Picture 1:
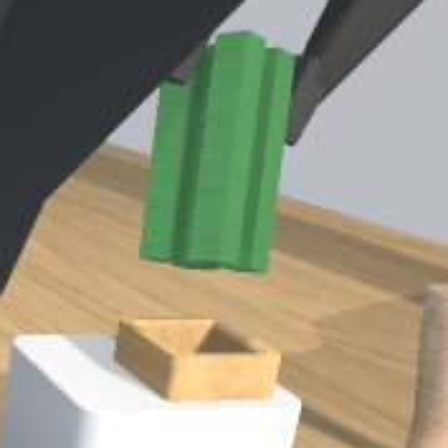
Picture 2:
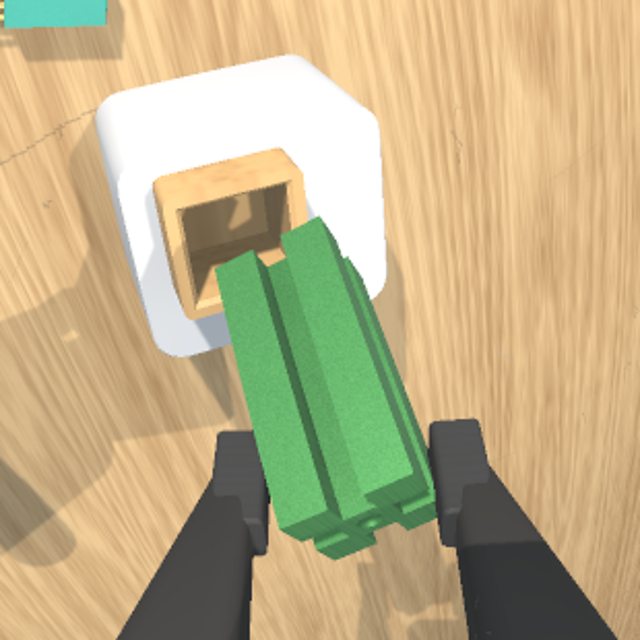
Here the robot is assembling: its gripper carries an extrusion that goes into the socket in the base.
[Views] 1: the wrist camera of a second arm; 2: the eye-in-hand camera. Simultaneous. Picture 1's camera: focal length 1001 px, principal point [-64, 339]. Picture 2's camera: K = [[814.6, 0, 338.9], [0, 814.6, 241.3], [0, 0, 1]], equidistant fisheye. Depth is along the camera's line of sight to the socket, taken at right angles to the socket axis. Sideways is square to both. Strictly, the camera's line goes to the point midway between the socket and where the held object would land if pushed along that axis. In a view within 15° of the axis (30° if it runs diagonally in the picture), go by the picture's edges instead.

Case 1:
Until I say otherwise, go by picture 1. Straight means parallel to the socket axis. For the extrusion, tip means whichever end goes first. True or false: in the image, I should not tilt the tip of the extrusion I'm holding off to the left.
False
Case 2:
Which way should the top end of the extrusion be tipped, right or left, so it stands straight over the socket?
It should be tipped right.
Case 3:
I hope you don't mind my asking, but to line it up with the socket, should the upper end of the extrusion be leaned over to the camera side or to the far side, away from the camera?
Camera side
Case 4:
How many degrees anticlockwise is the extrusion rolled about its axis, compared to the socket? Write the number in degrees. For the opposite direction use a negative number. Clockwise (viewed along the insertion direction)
24
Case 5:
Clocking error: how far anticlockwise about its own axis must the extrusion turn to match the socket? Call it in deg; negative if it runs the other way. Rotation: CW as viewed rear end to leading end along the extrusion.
-24
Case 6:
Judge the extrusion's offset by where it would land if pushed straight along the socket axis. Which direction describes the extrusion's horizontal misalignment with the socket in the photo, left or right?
Left
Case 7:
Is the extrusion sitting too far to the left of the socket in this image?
Yes
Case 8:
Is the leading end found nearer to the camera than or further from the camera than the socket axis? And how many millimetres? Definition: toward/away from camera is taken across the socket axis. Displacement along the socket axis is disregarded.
Nearer, 5 mm
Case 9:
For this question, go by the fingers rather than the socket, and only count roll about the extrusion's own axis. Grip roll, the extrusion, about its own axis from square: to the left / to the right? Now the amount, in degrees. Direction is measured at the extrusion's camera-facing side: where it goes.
Right, 21 degrees
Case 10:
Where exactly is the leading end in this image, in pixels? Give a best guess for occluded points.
[202, 265]
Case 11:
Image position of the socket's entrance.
[198, 336]
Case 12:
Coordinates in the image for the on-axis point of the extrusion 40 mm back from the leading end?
[225, 84]
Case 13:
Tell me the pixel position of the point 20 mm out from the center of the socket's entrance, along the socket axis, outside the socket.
[214, 251]
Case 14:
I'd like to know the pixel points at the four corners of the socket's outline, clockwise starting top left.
[135, 321], [213, 321], [263, 351], [181, 352]
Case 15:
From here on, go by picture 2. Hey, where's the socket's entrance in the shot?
[242, 246]
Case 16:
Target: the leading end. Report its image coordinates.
[291, 273]
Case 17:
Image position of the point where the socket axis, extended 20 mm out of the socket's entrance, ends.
[274, 300]
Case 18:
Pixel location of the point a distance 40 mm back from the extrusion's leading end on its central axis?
[355, 474]
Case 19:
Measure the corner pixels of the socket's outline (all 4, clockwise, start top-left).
[181, 212], [287, 185], [298, 276], [199, 304]
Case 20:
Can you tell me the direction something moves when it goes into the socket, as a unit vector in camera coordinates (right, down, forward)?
[-0.38, -0.47, 0.80]
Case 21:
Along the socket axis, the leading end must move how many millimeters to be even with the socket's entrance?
18 mm
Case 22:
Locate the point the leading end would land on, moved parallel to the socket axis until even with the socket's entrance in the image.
[261, 227]
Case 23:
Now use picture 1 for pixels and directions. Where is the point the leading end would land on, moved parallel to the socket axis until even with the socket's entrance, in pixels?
[188, 340]
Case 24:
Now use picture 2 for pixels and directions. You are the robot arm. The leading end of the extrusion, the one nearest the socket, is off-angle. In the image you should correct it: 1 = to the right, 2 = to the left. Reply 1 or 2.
2
